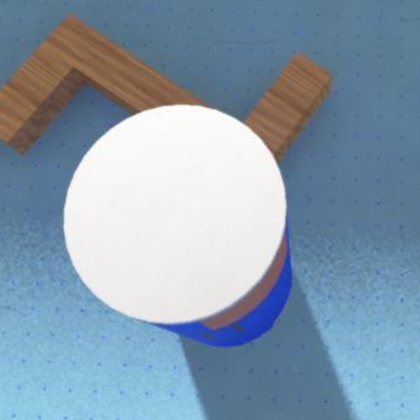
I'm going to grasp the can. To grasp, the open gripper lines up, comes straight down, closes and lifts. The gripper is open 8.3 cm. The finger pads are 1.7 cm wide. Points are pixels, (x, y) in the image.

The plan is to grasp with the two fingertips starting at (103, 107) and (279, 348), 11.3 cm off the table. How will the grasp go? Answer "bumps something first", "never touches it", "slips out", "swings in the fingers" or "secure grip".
secure grip
